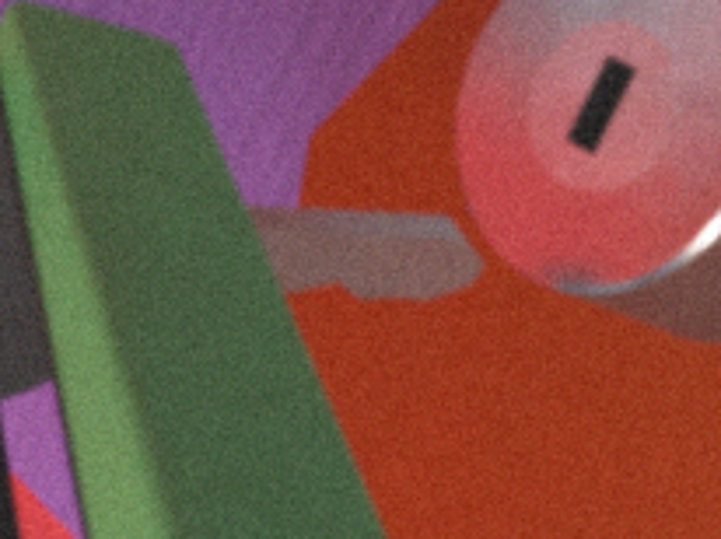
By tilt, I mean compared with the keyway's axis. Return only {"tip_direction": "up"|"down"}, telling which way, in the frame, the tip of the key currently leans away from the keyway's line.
{"tip_direction": "up"}
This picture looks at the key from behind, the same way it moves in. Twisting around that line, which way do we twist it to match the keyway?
Counterclockwise.
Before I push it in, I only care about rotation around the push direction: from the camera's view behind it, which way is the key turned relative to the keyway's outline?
Clockwise
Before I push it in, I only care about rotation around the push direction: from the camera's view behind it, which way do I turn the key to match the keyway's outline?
Counterclockwise
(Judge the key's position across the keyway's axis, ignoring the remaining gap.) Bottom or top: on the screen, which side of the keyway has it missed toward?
bottom
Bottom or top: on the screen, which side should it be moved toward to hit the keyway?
top
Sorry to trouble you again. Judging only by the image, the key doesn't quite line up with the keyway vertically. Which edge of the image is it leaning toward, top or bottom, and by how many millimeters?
Bottom, 13.5 mm
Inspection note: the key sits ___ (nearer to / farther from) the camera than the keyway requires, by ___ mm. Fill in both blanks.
Farther from, 2.5 mm
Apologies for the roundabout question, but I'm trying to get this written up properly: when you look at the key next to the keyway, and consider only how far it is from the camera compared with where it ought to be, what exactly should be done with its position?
Move it closer to the camera
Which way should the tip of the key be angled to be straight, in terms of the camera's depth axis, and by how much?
Away from the camera, 3°
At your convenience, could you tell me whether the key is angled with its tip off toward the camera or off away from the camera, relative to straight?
Toward
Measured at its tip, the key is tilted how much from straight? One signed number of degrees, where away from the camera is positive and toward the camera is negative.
-3°
